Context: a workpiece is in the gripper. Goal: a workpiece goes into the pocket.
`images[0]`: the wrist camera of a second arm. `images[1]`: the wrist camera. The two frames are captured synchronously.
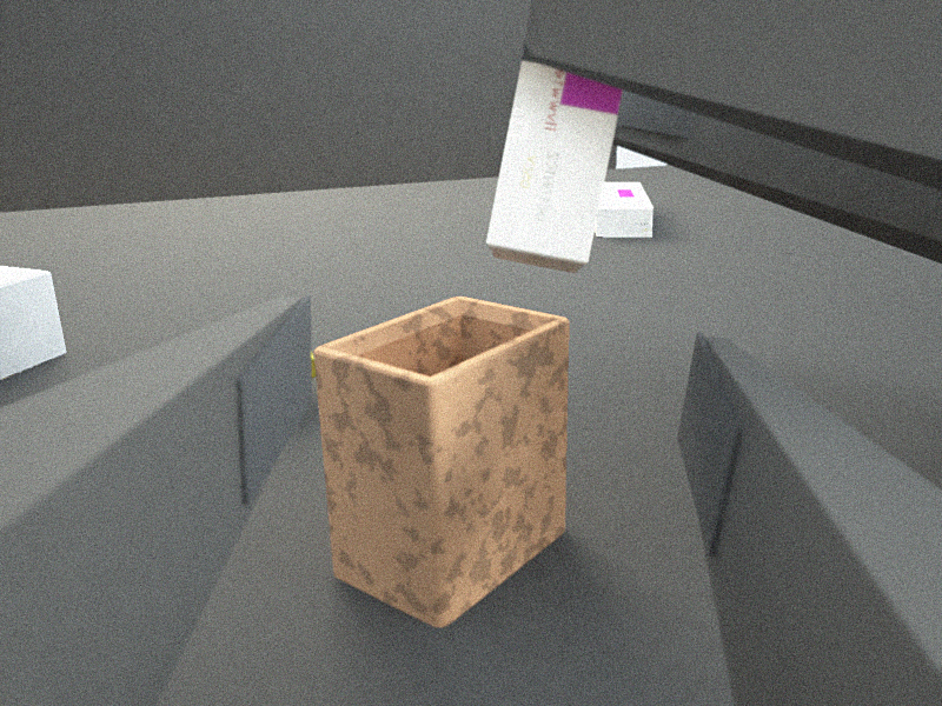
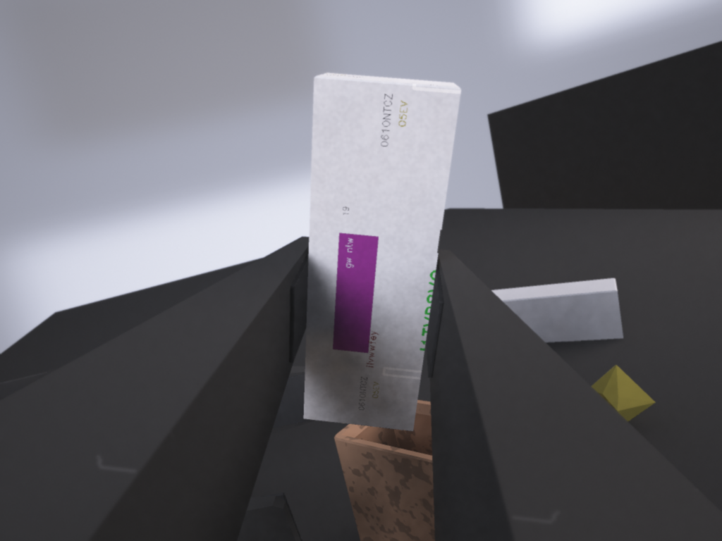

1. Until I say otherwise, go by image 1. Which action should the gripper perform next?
Swing the workpiece's top 11.9° to the left and 17.0° toward the viewer, pivoting on its lower end. Roll it 33.2° clockwise, as seen from its top. Move the workpiece 0.013 m to the left and 0.010 m away from the viewer. Then push it straight in.
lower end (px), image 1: (535, 260)
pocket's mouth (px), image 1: (446, 332)
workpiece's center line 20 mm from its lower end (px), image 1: (564, 115)
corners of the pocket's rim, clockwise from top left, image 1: (345, 346), (461, 303), (540, 320), (429, 369)
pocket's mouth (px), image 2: (411, 424)
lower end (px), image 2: (360, 406)
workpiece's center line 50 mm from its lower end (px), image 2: (379, 190)
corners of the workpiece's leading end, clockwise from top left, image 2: (313, 384), (412, 395), (413, 432), (303, 419)
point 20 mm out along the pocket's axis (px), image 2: (395, 351)
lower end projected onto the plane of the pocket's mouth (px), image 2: (373, 460)
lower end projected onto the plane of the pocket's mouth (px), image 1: (534, 353)
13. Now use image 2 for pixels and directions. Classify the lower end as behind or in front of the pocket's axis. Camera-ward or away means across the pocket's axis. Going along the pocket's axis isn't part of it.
in front
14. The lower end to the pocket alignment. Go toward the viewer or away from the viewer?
away
